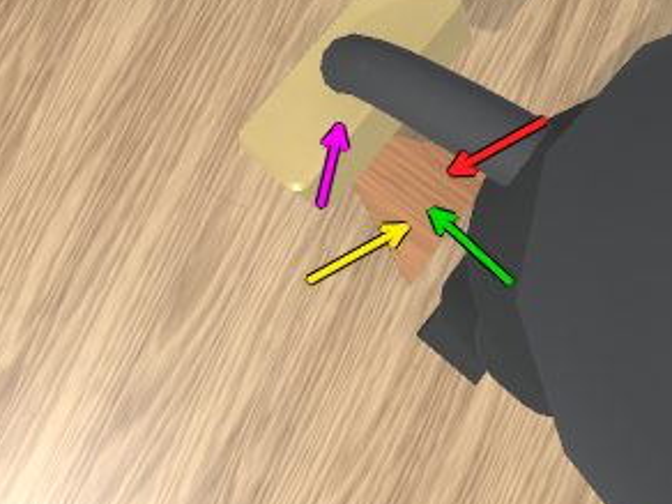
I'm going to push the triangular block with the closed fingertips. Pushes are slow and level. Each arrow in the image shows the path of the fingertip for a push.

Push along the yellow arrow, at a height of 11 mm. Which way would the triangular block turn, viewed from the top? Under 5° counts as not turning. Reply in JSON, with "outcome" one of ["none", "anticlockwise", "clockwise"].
{"outcome": "anticlockwise"}
